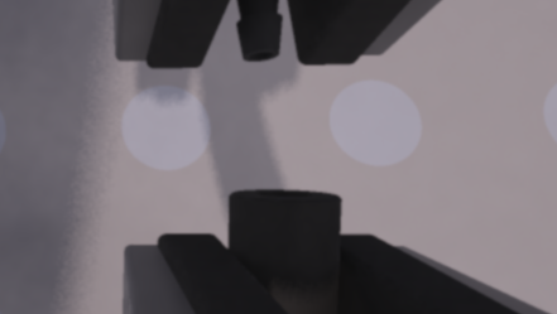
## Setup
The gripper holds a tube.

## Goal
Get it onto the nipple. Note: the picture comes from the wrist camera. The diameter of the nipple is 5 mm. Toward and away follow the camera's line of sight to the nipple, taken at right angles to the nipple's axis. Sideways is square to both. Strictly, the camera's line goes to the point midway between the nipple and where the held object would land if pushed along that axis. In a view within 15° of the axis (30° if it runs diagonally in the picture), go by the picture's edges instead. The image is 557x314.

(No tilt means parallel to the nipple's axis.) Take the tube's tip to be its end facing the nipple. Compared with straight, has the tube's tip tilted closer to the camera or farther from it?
Closer to the camera.
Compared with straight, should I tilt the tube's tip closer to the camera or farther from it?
Farther from the camera.
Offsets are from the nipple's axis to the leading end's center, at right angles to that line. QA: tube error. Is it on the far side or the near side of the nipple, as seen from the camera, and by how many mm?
Near side, 3.9 mm
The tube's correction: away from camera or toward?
Away from the camera.
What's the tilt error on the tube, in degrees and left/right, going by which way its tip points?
4° right
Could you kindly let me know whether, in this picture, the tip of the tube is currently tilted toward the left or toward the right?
The tip is tilted toward the right.
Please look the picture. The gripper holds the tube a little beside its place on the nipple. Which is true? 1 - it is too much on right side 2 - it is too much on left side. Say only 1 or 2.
1
